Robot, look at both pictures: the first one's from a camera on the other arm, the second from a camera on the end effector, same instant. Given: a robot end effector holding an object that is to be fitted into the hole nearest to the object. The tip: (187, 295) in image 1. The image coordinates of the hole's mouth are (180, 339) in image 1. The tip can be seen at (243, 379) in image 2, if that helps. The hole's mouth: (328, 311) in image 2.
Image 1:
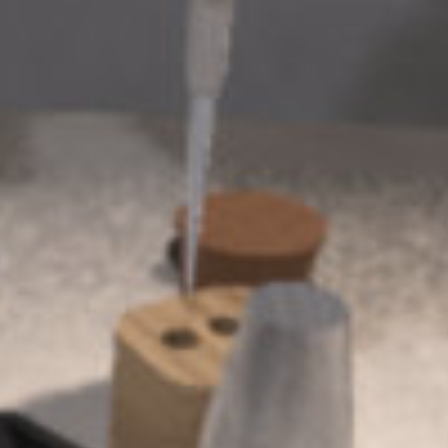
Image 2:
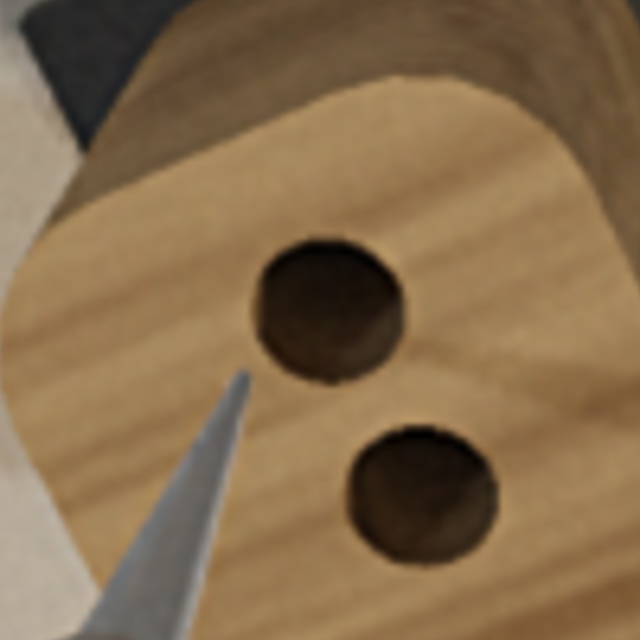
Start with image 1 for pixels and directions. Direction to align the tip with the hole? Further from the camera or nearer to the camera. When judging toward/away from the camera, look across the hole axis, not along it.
Further
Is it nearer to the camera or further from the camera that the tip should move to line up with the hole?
Further
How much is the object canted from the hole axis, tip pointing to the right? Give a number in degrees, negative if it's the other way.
1
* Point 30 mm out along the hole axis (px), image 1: (192, 217)
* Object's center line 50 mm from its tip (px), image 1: (204, 73)
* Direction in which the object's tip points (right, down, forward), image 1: [0.04, 0.85, 0.53]
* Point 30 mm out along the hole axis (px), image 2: (272, 488)
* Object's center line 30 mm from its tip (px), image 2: (164, 566)
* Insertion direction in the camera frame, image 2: [0.20, -0.31, 0.93]
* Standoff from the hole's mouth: 13 mm
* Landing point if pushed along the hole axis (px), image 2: (269, 307)
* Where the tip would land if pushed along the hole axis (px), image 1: (182, 346)
